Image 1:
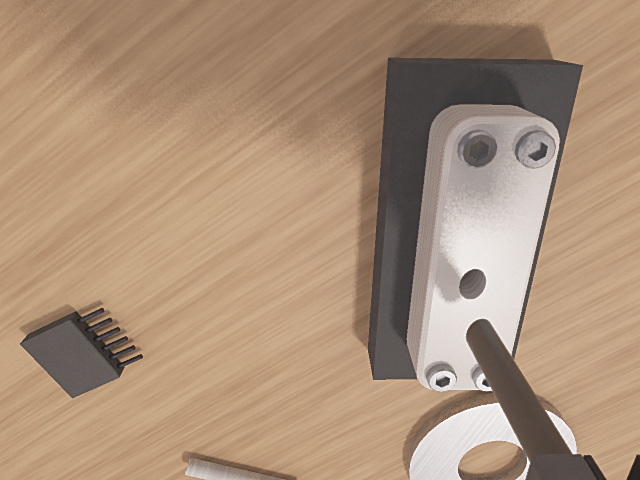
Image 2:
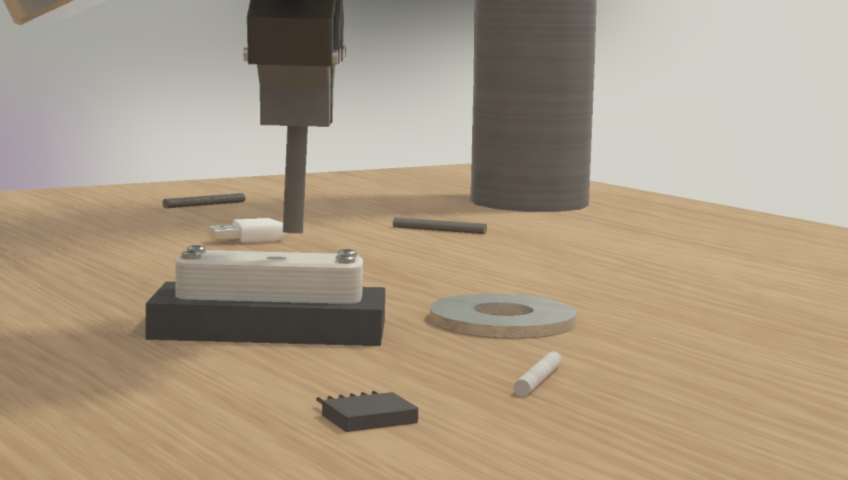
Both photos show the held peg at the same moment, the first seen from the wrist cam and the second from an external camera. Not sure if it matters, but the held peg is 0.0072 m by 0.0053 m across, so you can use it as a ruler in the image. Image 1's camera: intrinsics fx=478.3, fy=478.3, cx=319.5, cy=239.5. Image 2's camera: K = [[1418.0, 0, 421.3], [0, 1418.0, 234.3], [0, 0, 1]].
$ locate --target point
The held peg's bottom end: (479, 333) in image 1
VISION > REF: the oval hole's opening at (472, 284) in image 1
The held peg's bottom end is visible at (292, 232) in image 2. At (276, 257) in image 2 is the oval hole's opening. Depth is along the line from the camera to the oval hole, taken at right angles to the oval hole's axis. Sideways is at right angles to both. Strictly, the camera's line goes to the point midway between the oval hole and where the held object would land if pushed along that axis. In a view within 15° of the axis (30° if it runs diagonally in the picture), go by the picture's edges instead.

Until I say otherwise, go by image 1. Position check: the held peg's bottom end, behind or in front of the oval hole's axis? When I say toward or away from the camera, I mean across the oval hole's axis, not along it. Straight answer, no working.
Behind

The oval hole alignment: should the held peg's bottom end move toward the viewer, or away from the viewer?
Toward

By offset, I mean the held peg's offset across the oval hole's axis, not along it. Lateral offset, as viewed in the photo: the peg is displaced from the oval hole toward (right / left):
Left

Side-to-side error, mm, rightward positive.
-3.7 mm

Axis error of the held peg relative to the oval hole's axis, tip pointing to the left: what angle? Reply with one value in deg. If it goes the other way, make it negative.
+1

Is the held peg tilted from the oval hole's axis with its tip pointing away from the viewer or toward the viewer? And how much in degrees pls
Toward, 3 degrees

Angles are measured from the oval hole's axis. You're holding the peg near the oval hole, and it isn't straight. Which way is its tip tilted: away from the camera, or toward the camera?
toward
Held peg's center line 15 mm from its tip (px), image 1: (511, 389)
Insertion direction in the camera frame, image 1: [-0.02, -0.43, 0.90]
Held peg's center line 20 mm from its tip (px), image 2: (295, 174)
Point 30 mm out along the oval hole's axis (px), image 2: (277, 171)
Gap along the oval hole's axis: 9.2 mm
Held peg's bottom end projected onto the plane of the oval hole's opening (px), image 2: (292, 258)
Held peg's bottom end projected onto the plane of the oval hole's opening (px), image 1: (465, 307)

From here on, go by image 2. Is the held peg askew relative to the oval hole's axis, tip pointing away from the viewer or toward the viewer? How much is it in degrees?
Toward, 2 degrees

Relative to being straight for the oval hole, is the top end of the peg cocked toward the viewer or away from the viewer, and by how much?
Away from the viewer, 2°
